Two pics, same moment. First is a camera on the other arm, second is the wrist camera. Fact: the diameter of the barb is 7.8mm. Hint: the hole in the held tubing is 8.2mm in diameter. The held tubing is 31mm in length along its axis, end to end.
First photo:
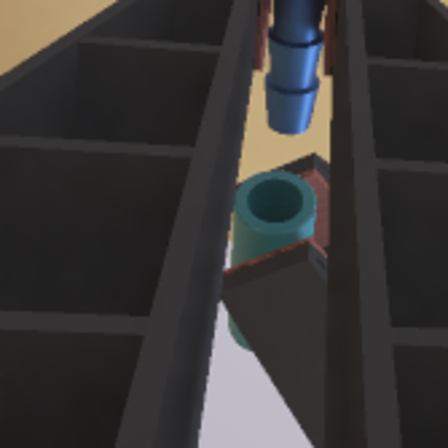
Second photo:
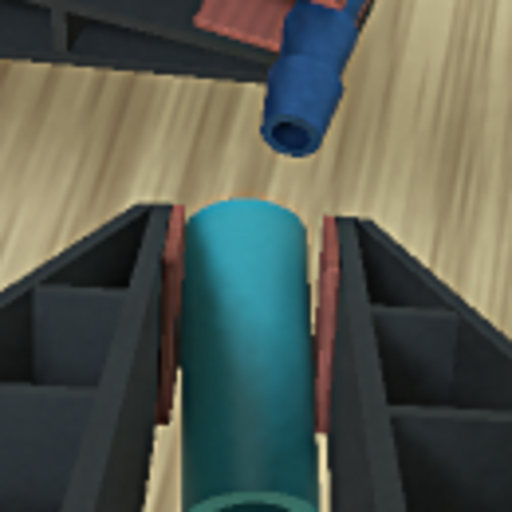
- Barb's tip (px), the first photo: (288,122)
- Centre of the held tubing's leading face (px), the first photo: (275,200)
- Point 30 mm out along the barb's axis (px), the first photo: (274,286)
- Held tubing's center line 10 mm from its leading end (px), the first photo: (271,242)
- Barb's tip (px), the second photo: (290,136)
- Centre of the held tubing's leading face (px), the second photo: (244,236)
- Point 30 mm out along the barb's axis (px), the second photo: (220,388)
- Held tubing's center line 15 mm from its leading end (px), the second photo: (247,370)
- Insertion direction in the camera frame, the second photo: [0.15, -0.82, 0.55]
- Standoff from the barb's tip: 12.3 mm
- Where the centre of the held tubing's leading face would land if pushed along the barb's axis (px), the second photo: (272,138)
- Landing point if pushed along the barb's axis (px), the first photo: (281,129)
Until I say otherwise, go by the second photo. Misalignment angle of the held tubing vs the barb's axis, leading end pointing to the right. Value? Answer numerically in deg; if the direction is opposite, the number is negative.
-14
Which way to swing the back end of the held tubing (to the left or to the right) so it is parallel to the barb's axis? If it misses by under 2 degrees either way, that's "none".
Left
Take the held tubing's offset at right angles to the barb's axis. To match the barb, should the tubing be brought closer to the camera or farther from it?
Closer
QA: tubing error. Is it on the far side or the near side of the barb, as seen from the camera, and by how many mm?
Far side, 1.2 mm
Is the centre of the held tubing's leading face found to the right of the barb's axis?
No
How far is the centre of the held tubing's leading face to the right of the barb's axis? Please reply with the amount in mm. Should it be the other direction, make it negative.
-1.7
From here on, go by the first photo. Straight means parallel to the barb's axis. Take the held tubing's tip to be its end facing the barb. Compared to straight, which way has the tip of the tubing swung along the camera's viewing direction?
Toward the camera
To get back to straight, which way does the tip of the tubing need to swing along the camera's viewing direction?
Away from the camera
